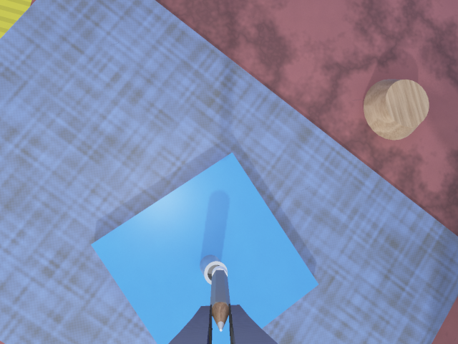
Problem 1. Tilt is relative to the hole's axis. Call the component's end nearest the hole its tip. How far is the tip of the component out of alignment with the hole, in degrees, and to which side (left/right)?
8 degrees, right
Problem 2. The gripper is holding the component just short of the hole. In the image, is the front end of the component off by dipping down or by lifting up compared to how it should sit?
up
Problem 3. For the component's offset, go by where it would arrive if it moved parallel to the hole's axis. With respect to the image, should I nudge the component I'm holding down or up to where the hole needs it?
down
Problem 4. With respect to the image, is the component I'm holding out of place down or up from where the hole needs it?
up
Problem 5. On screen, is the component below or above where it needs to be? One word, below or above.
above
